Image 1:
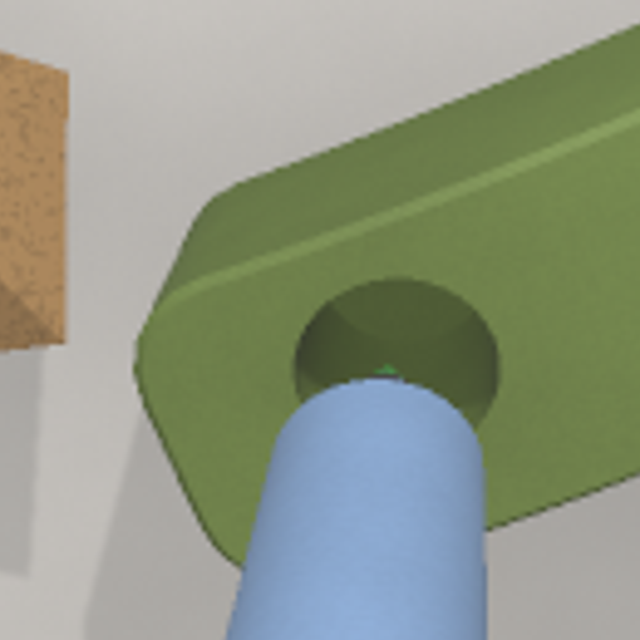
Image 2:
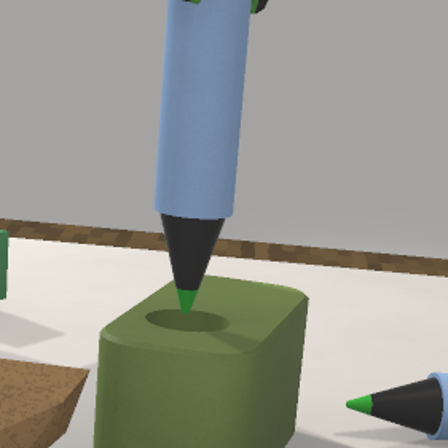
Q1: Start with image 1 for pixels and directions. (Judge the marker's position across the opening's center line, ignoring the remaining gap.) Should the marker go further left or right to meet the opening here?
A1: right
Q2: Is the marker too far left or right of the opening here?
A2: left
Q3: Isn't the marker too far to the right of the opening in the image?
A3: No
